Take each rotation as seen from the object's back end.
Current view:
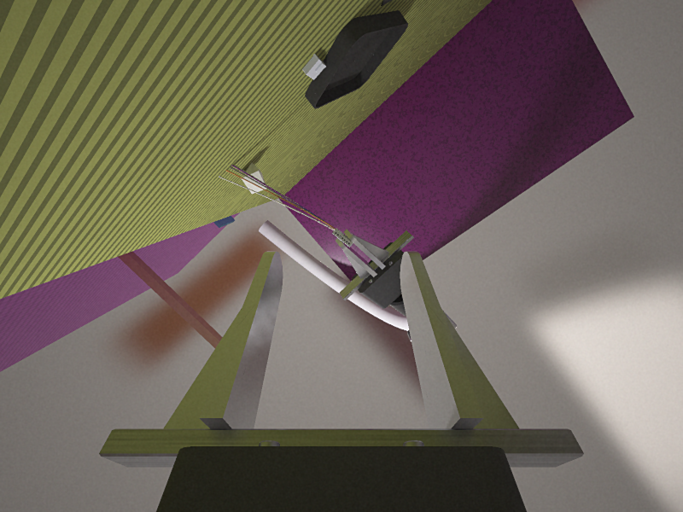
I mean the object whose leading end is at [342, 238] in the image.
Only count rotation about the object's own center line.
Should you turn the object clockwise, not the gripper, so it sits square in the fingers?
No

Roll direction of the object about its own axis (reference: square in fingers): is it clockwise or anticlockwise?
Clockwise
